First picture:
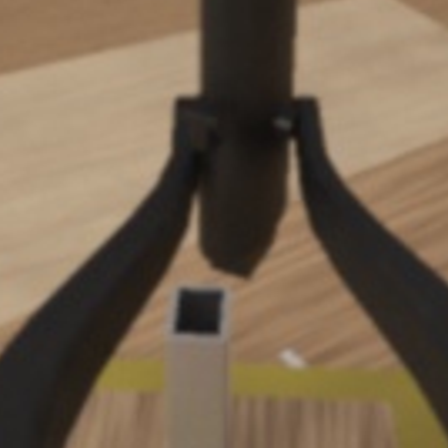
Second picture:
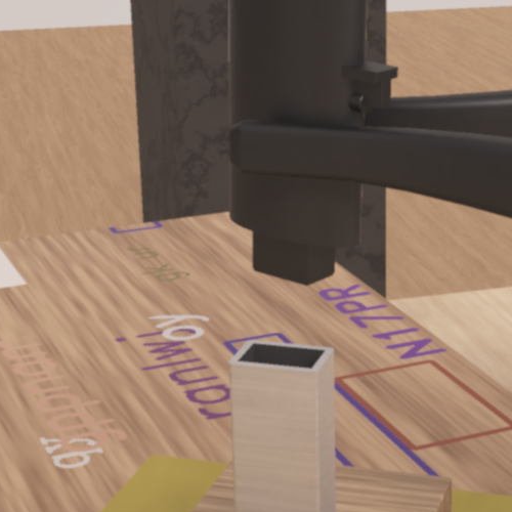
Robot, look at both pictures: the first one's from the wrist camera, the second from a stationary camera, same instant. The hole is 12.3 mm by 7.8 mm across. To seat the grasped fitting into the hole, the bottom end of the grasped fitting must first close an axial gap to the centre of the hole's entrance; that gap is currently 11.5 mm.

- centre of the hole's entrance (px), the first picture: [199, 311]
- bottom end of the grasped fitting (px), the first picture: [243, 256]
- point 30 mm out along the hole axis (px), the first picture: [197, 157]
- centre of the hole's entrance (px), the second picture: [281, 355]
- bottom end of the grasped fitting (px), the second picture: [293, 273]
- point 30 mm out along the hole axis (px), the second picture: [277, 175]
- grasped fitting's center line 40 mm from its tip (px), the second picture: [296, 26]
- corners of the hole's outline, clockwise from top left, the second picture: [253, 343], [325, 350], [311, 368], [237, 361]
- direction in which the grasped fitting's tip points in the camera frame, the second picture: [-0.04, 0.94, 0.35]
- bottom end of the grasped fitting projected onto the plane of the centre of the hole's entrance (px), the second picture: [295, 338]
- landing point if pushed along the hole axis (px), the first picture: [242, 312]

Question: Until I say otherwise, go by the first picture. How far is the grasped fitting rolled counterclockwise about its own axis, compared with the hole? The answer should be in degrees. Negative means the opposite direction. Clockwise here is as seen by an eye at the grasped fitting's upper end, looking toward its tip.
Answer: -22

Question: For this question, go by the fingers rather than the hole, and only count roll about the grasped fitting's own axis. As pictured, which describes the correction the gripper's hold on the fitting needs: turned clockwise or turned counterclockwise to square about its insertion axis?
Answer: It needs to be turned counterclockwise.

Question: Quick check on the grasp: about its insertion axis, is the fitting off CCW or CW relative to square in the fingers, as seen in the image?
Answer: CW

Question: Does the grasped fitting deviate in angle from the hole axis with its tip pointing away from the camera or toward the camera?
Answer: away

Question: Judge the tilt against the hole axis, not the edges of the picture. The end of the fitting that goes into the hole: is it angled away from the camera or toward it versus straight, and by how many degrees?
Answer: Away from the camera, 2°
